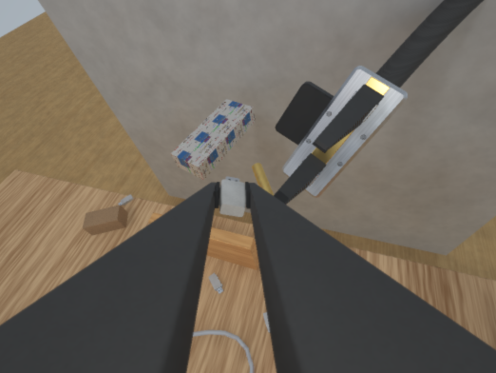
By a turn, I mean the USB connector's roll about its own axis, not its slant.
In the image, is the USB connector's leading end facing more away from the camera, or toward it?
away

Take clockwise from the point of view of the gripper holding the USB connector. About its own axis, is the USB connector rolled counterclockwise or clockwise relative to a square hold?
clockwise
